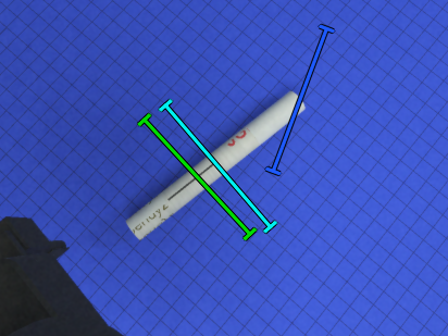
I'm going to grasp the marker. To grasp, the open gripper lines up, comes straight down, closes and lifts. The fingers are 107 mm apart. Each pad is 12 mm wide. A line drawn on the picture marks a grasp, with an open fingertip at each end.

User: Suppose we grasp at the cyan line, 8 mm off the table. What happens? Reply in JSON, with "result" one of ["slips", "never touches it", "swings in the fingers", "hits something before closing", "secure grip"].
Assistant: {"result": "secure grip"}
